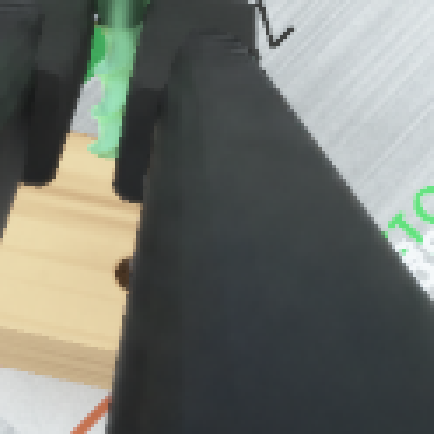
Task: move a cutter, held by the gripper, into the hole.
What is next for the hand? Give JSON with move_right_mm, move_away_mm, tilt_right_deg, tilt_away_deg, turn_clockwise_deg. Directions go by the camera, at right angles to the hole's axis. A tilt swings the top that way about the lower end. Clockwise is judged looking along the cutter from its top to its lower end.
{"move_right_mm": 2.9, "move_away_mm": -2.6, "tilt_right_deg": -2, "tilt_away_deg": 2, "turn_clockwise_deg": 0}
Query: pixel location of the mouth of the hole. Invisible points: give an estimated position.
(134, 273)
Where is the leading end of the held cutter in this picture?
(107, 150)
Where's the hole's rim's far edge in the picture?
(134, 255)
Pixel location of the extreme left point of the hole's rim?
(115, 273)
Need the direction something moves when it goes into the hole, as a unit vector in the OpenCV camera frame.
[0.01, 0.41, 0.91]
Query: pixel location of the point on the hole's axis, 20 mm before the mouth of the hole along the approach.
(135, 218)
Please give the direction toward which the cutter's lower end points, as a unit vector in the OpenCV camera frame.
[-0.03, 0.38, 0.93]
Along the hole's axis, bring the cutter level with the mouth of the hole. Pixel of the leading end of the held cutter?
(110, 252)
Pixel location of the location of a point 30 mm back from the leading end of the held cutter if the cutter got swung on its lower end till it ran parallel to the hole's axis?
(104, 18)
